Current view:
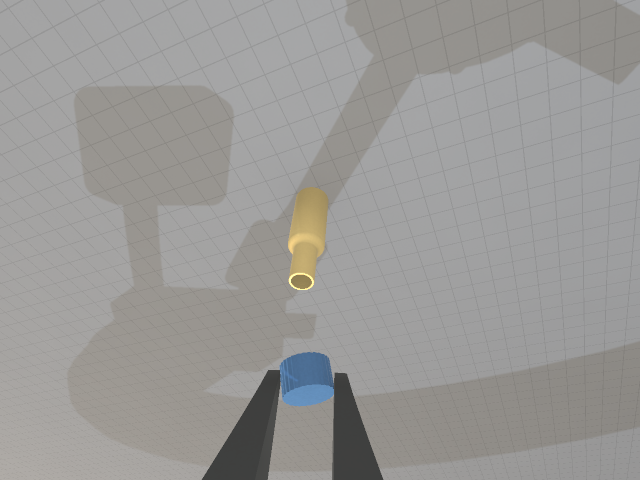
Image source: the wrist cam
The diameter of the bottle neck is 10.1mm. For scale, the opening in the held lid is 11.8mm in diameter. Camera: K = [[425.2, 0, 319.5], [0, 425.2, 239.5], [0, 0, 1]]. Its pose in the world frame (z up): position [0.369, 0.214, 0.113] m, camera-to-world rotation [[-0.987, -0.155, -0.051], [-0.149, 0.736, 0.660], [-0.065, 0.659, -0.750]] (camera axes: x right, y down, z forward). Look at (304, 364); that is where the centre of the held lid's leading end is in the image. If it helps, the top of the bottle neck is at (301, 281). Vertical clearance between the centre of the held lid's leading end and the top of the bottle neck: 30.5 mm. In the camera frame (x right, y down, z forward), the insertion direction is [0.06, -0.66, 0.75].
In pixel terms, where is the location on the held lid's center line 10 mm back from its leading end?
(308, 392)
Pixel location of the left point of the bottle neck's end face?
(288, 280)
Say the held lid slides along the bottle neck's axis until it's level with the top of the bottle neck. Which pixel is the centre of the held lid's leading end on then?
(311, 297)
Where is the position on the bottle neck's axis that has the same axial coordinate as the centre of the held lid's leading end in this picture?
(292, 348)
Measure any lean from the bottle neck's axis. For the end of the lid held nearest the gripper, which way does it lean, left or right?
right
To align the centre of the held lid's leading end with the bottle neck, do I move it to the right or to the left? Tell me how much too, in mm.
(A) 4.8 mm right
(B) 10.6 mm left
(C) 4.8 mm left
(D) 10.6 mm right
C
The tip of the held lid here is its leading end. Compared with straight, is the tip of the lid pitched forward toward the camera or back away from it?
The tip is pitched forward toward the camera.
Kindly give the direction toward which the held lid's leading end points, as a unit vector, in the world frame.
[0.23, -0.09, -0.97]
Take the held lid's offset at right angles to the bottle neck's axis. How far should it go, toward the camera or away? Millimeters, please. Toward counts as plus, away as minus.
+8.7 mm
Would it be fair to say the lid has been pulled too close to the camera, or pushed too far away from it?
pushed
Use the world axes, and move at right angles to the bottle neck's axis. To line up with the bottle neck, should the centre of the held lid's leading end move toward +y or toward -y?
-y
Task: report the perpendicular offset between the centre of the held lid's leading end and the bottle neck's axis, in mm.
9.9
